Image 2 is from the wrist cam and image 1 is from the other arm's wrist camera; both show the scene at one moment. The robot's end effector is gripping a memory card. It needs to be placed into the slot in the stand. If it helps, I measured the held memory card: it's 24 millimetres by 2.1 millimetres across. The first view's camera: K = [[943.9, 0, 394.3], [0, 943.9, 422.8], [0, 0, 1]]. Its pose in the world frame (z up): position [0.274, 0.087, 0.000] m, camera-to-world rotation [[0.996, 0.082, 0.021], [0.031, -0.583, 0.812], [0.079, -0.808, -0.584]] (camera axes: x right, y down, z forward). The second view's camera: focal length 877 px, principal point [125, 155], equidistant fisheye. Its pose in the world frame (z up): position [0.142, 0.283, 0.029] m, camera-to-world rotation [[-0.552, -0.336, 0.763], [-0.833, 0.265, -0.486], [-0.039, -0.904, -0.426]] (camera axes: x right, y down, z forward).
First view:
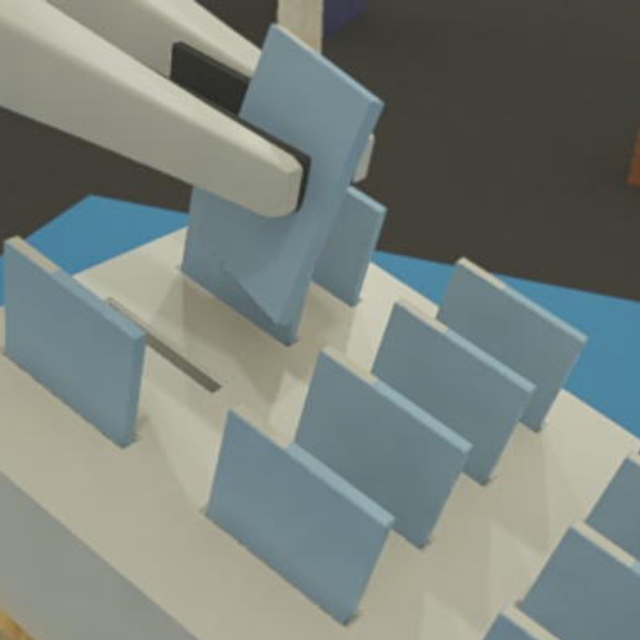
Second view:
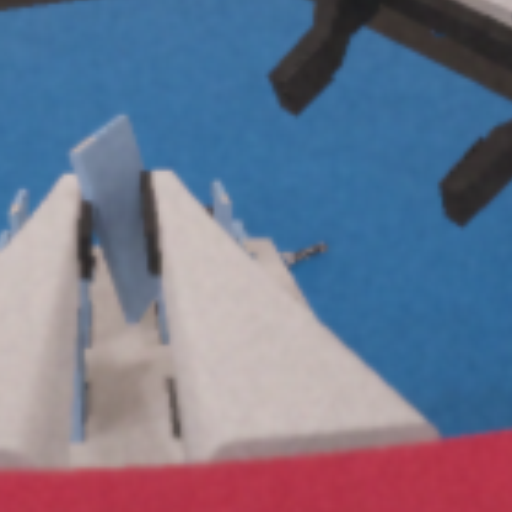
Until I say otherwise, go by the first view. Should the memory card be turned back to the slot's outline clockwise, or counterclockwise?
counterclockwise

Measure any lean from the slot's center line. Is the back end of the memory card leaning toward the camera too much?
No

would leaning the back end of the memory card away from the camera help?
no

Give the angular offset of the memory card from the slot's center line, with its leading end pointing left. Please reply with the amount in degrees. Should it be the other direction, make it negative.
9

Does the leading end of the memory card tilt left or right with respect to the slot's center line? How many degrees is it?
left, 9°

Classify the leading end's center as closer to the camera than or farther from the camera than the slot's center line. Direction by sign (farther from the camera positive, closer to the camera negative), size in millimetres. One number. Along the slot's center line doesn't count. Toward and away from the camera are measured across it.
-3.5

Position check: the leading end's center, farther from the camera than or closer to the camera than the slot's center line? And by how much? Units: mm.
closer, 3.5 mm

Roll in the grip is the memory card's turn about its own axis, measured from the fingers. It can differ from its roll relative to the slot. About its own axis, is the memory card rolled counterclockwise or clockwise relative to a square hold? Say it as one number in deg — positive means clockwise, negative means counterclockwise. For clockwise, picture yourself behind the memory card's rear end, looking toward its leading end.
21

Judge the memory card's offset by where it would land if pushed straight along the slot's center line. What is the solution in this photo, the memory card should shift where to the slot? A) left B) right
A

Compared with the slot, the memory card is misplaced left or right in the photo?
Right

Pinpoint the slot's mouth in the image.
[160, 344]

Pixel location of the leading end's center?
[240, 278]

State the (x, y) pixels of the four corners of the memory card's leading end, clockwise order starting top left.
[195, 235], [207, 236], [288, 326], [276, 325]

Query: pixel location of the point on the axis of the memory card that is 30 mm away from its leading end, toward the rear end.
[319, 76]

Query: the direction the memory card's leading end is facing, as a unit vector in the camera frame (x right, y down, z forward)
[-0.41, 0.79, 0.46]

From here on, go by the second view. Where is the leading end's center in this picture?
[153, 295]

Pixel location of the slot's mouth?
[176, 404]

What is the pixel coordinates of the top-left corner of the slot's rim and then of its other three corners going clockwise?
[166, 375], [178, 374], [188, 436], [174, 437]

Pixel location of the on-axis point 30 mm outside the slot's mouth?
[172, 247]

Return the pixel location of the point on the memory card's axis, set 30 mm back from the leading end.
[103, 143]

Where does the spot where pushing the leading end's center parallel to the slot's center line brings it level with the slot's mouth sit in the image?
[156, 381]

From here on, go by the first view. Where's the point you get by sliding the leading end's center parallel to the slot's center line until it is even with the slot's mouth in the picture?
[221, 370]

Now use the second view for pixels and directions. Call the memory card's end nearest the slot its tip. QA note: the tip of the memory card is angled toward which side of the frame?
Right

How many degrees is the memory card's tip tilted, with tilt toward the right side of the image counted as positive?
15°
